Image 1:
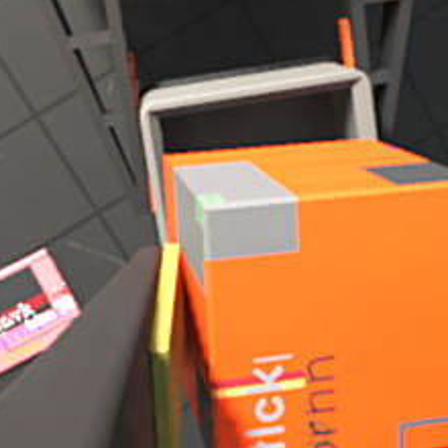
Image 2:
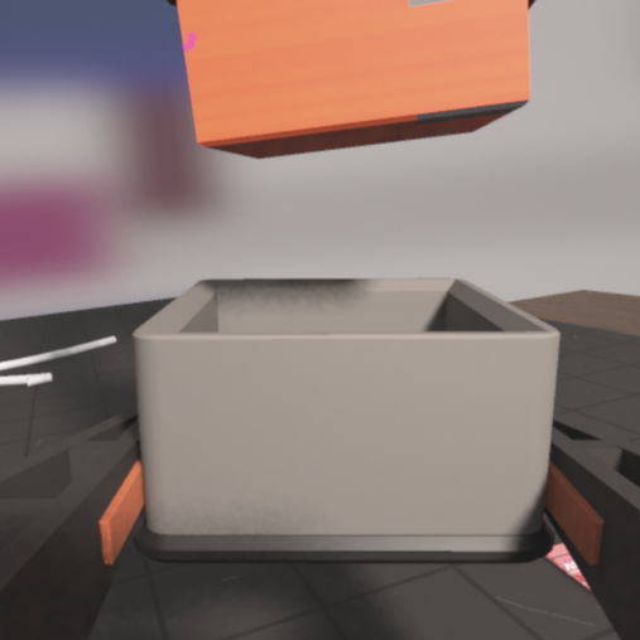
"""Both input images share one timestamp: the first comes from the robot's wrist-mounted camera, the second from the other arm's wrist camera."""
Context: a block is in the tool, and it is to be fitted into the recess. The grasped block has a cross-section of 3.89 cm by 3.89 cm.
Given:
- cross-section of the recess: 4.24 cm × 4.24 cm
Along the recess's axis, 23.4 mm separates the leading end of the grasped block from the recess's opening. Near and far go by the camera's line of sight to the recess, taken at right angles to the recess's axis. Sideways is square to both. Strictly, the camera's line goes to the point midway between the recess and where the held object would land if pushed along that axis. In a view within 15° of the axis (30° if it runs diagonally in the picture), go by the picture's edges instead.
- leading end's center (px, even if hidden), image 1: (273, 249)
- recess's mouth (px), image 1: (270, 199)
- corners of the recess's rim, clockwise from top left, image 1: (158, 119), (354, 87), (377, 276), (188, 308)
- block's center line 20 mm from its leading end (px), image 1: (305, 283)
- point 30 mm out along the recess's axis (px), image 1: (295, 239)
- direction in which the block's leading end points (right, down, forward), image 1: [-0.17, -0.12, 0.98]
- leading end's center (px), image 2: (361, 138)
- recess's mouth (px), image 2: (337, 299)
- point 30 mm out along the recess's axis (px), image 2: (338, 87)
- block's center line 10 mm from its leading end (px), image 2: (355, 66)
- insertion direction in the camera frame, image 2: [0.00, 0.97, 0.23]
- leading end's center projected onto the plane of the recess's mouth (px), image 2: (359, 295)
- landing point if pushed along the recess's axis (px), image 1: (256, 216)
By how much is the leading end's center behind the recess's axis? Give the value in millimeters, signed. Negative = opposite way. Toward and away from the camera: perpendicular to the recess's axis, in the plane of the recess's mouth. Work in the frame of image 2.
3.5
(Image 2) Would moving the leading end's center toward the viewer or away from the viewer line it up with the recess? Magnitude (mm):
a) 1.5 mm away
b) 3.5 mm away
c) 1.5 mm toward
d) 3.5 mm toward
d
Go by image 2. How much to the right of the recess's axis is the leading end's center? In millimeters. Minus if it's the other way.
3.4
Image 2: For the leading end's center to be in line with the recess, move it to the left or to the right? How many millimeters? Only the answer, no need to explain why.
3.4 mm left
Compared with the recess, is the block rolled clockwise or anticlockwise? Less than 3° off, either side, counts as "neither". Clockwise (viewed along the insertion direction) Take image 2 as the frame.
clockwise
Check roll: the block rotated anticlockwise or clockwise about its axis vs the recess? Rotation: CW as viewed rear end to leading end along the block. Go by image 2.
clockwise
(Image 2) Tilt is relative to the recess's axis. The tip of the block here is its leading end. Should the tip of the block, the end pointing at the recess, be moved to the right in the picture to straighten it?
No
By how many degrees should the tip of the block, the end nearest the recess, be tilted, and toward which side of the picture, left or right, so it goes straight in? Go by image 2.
6.2° to the left
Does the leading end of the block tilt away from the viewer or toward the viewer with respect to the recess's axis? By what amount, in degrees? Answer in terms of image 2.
0.7° away
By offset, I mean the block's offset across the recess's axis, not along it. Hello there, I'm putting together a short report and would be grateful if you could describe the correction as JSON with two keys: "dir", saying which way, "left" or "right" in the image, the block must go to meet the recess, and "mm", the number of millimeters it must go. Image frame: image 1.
{"dir": "right", "mm": 4.5}
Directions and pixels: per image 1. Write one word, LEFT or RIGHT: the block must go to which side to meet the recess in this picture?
RIGHT
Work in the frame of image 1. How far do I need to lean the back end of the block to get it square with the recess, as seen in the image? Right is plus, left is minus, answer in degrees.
-5.9°
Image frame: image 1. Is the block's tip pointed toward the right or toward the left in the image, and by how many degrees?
Toward the left, 5.9°
